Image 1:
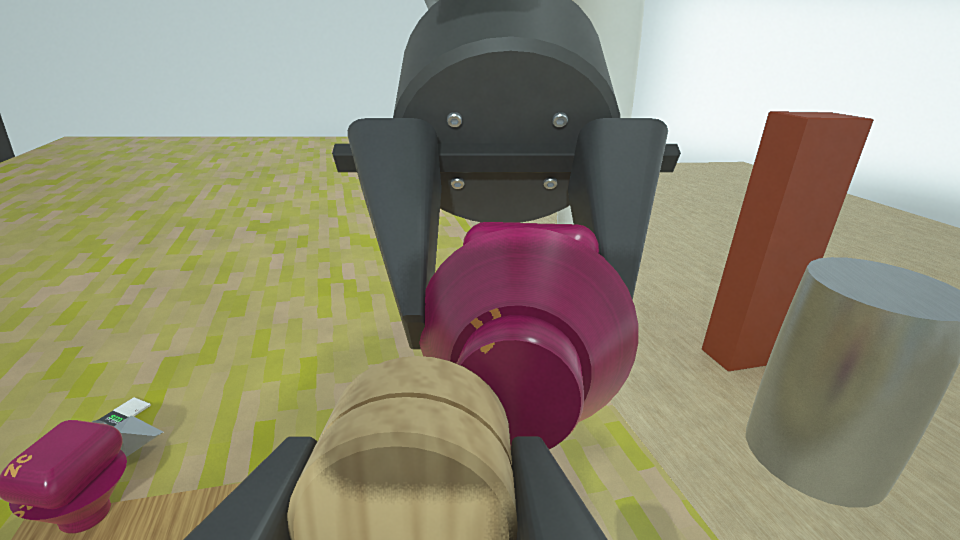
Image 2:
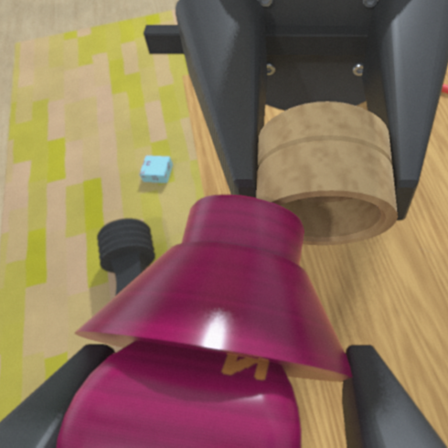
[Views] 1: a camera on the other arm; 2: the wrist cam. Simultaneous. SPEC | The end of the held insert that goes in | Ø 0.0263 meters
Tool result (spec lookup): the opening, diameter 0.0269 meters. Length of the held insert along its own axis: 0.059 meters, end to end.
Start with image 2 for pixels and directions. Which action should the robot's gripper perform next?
Swing the held insert's rear end 8.4 degrees to the right, pivoting on its tip. Shift the held insert 0.0183 m to the right and 0.0067 m further from the camera. Then guide it straight in.
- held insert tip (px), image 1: (515, 400)
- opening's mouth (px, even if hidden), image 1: (420, 436)
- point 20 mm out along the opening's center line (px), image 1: (430, 382)
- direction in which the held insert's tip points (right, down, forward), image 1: [-0.15, 0.27, -0.95]
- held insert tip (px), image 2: (248, 218)
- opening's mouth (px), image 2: (325, 221)
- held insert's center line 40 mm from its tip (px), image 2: (209, 408)
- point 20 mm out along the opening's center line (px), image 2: (328, 303)
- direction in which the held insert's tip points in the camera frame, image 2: [0.15, -0.91, 0.40]
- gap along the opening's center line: 0.0020 m
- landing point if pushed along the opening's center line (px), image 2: (248, 210)
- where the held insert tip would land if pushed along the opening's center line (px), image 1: (515, 405)
